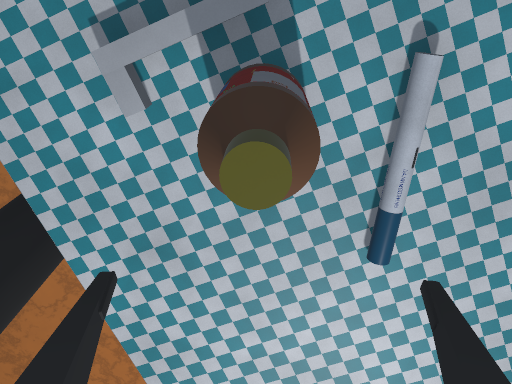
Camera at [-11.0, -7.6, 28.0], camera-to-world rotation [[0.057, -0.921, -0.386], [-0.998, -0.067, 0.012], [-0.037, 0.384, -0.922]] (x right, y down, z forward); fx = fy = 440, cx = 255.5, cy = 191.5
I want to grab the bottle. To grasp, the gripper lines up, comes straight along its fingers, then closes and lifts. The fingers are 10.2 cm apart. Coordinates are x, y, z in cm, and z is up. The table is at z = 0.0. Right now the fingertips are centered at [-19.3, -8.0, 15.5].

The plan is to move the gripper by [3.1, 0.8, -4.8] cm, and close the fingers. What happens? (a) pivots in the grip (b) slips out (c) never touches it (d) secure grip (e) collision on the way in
d

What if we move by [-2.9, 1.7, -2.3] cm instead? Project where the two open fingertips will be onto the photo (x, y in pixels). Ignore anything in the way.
[99, 301] and [347, 309]

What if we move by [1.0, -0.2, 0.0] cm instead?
[119, 249] and [432, 258]

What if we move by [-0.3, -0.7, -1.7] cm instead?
[150, 257] and [423, 264]

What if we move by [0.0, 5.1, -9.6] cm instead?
[81, 169] and [269, 173]
